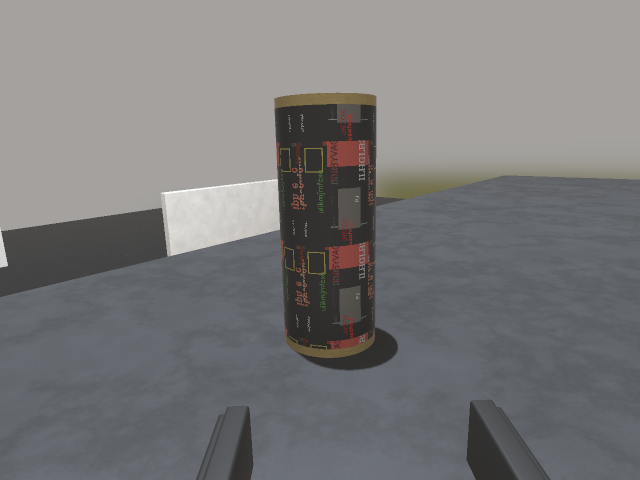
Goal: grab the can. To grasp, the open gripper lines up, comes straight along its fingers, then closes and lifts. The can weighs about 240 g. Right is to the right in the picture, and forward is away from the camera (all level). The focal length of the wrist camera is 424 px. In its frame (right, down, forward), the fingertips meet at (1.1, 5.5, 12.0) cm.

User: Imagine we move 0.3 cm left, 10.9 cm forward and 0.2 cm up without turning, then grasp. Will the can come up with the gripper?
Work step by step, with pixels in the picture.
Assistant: Open fingertips: (277, 294) and (392, 291)
Their height above the table: 3.4 cm
Way in: clear.
The fingers overlap it by 0.7 cm from their tips.
They only catch its edge, so the first finger pushes it aside.
Answer: No.
